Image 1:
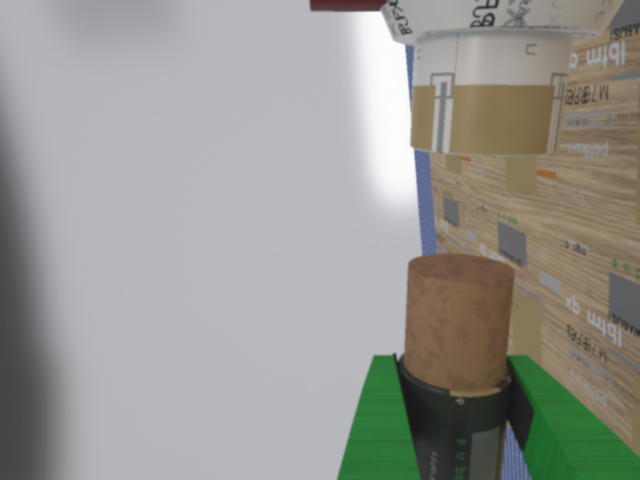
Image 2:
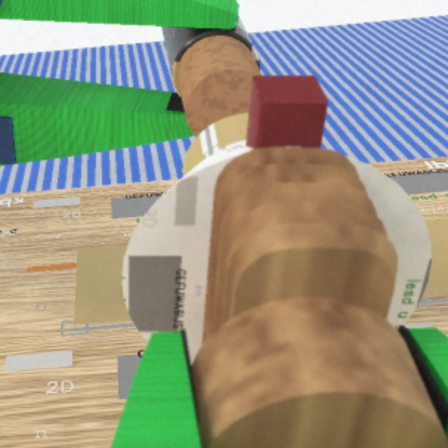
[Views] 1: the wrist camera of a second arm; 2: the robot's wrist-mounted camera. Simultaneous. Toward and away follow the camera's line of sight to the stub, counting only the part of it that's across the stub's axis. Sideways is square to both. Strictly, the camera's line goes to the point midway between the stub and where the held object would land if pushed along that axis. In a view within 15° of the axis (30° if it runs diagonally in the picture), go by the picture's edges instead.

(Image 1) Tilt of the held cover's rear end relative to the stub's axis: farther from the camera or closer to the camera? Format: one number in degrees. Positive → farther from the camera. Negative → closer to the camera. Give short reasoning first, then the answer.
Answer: If it were straight, the held cover would be seen about 87° from end-on
It's seen about 85° from end-on
Its rear end leans 87 - 85 = 2° closer to the camera, so its leading end points farther from the camera
So: -2
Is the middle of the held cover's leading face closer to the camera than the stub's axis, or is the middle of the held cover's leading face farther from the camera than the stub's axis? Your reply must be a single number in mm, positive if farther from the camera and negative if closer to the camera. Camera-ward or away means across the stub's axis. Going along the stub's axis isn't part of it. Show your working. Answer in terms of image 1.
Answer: Image 1: leading end at (481, 148), stub at (459, 266)
Image 2: leading end at (246, 168), stub at (228, 109)
Let g be the gap along the axis, d the offset away from image 1's camera, and s the offset to the right in image 1
s ≈ 2.7 mm
In image 1 it looks 25.3 mm out along the axis: 0.96 g + 0.28 d = 25.3
In image 2 it looks -0.7 mm across the axis (right is positive): 0.79 d - 0.61 s = -0.7
Solving: g = 26.0 mm, d = 1.2 mm
So: 1.2
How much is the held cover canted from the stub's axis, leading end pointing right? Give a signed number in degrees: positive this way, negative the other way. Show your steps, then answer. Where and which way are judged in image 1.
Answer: Leading end at (481, 148)
20 mm back along its center line: (490, 47)
If it were straight, that would be at (488, 48)
The difference has a component of 1.9 px right
At about 5.22 px/mm, that's 1.9 / 5.22 = 0.4 mm
Its rear end leans asin(0.4 / 20) = 1° that way, so its leading end points left
So: -1
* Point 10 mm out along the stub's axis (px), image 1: (462, 222)
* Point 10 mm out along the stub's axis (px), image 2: (234, 126)
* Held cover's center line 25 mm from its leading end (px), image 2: (261, 230)
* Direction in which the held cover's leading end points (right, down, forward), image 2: [0.03, -0.54, 0.84]
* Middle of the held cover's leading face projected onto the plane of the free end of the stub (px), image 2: (229, 119)
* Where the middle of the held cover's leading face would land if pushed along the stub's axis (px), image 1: (472, 266)
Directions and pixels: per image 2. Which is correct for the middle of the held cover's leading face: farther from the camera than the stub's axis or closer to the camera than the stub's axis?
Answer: Farther
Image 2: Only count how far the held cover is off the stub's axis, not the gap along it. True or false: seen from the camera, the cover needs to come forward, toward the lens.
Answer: True
